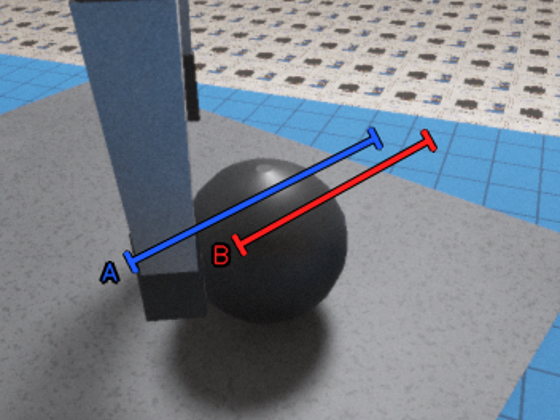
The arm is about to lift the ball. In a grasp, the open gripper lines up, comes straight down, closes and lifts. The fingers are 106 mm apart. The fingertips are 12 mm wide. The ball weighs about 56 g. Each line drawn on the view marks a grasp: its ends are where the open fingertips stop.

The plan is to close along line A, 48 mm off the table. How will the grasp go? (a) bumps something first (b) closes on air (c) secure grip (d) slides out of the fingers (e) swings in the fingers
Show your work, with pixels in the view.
Open fingertips: (131, 262) and (375, 138)
Way in: clear.
The fingers overlap it by 8 mm from their tips.
They meet a corner or a slope.
That's too steep for friction to hold.
Answer: d
